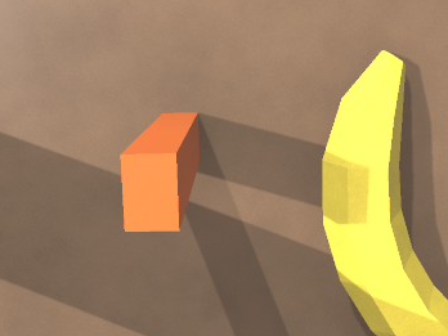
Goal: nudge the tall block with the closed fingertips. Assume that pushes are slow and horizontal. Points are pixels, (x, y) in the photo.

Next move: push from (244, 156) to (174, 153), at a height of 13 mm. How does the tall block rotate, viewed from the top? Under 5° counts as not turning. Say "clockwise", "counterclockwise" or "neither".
clockwise

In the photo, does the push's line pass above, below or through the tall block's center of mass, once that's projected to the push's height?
Below it

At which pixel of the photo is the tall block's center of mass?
(169, 159)
